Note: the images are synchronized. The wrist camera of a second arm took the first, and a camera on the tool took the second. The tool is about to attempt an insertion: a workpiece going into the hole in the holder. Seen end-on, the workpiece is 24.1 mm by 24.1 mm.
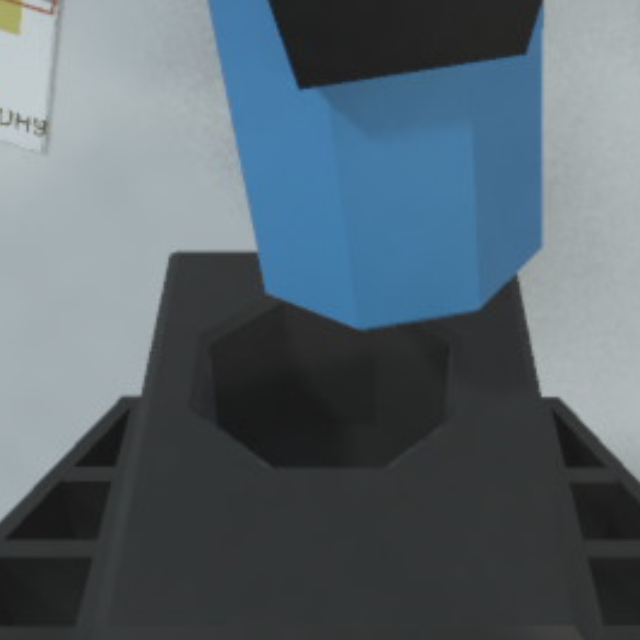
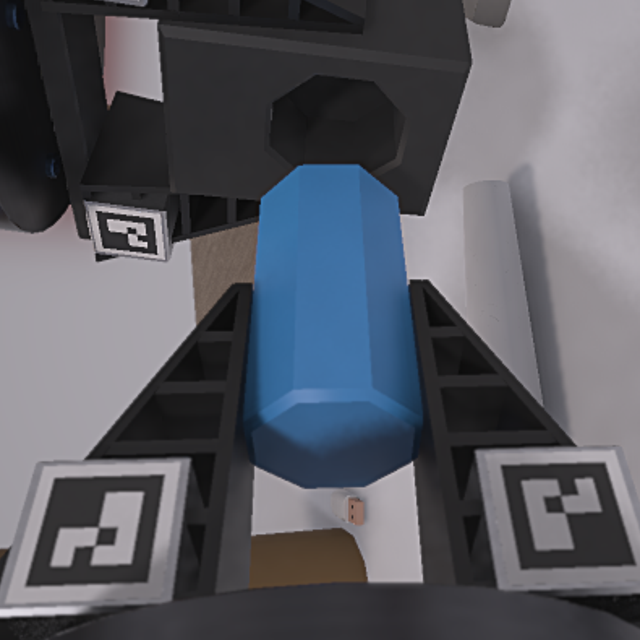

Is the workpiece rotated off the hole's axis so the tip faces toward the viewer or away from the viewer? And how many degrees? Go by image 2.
Away, 7 degrees
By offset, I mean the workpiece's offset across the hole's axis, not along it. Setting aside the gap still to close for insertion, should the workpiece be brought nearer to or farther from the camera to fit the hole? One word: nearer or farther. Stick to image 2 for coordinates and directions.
nearer
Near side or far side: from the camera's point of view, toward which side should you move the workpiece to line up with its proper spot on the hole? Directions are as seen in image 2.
Near side
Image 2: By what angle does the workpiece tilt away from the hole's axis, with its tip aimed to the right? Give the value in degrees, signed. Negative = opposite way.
-1
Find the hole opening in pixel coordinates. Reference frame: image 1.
[329, 370]
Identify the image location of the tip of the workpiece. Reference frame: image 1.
[396, 249]
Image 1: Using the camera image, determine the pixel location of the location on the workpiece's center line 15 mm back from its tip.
[381, 96]
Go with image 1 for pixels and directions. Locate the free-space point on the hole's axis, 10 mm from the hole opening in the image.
[329, 288]
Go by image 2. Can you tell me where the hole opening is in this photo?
[336, 135]
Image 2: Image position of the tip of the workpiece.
[329, 214]
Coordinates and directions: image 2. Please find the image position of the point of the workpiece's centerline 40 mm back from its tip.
[333, 394]
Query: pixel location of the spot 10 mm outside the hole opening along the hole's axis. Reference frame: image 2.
[335, 172]
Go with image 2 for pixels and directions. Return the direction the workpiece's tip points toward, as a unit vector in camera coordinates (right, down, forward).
[-0.04, -0.72, 0.69]
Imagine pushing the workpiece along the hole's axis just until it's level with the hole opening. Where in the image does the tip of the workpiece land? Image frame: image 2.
[331, 159]
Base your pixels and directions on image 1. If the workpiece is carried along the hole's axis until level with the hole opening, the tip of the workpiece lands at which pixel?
[391, 372]
